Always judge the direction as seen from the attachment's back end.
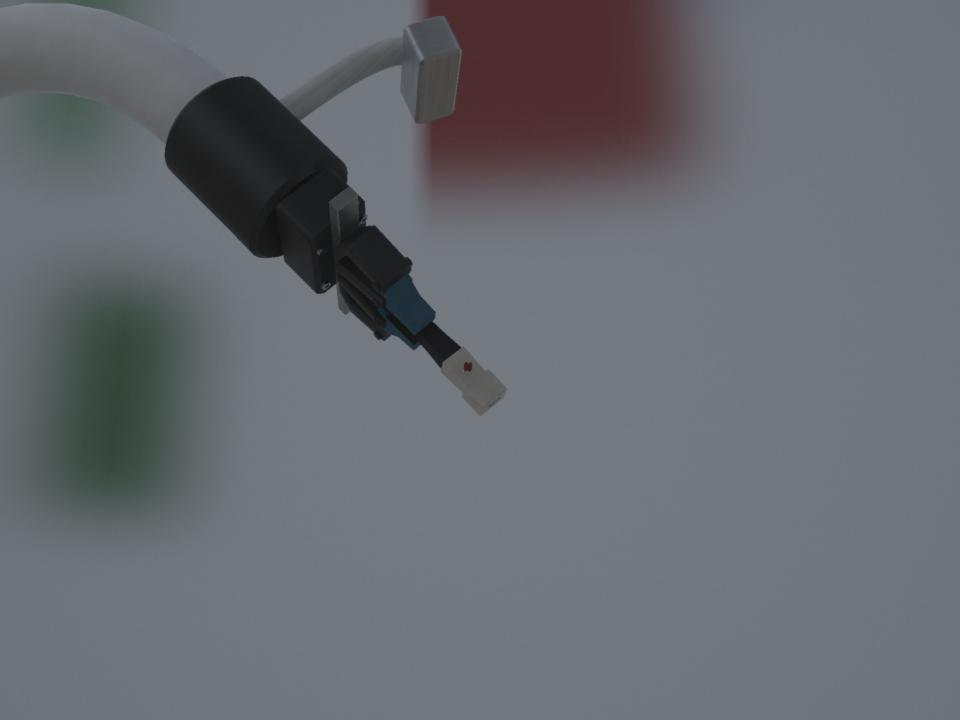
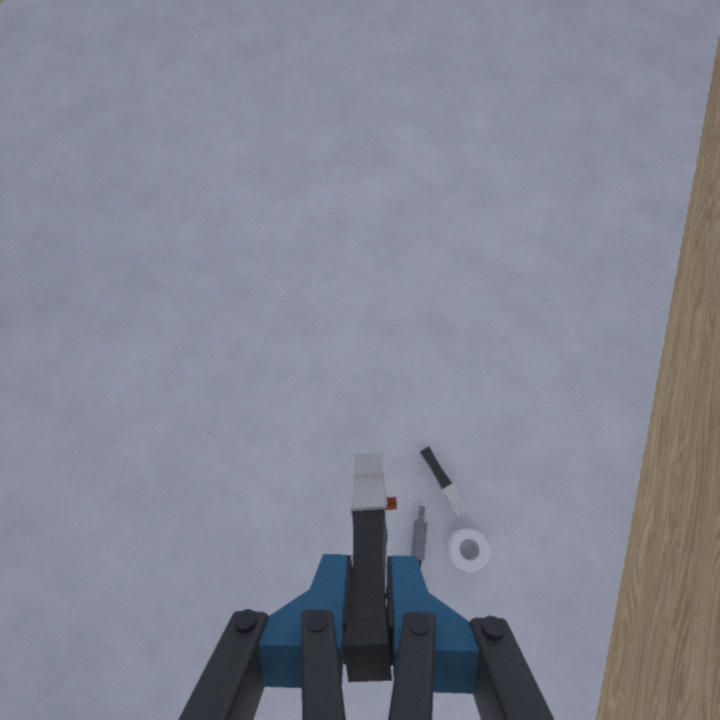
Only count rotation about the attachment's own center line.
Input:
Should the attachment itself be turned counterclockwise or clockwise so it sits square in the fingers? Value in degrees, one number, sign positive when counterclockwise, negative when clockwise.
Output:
-5
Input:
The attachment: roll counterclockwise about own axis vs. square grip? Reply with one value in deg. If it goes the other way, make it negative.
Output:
5
